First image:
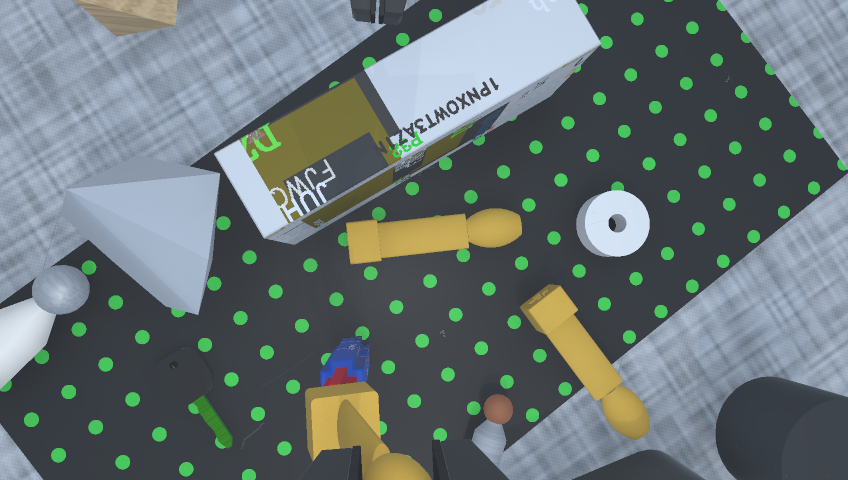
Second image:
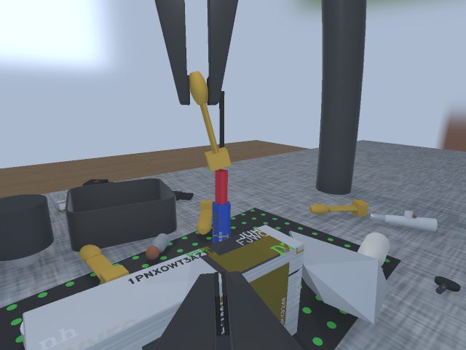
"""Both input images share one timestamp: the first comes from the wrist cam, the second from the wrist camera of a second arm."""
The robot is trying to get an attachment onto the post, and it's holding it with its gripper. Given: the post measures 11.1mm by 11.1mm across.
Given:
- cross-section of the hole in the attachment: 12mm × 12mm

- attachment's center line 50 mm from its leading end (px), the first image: (375, 471)
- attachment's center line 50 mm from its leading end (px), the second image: (205, 112)
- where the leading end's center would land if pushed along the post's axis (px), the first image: (338, 413)
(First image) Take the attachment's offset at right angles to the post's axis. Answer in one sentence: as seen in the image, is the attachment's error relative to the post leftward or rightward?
Its error is rightward.
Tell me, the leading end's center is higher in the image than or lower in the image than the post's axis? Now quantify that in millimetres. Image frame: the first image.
lower, 3.7 mm
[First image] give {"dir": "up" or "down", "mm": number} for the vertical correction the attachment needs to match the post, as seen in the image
{"dir": "up", "mm": 3.7}
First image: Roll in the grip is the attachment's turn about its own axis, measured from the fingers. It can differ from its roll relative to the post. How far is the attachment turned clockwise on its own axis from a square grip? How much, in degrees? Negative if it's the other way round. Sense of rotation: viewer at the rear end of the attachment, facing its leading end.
0
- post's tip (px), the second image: (221, 170)
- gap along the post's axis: 2.9 mm
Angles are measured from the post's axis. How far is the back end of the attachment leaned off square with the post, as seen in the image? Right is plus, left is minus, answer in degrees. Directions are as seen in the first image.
15°
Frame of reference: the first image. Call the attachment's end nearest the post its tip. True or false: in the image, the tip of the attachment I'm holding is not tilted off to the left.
False
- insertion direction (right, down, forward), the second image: [-0.01, 0.97, 0.26]
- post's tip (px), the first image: (334, 402)
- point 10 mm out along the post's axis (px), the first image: (332, 409)
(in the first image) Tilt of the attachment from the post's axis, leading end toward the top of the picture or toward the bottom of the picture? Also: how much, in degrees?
0°
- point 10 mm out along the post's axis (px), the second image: (221, 159)
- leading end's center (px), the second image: (219, 166)
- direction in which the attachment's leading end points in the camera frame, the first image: [-0.31, 0.03, 0.95]
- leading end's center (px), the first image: (338, 416)
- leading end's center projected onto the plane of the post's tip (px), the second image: (219, 169)
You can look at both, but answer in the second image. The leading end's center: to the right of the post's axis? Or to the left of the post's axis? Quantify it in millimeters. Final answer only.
left, 1.5 mm
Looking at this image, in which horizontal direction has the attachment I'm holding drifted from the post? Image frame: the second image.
To the left.
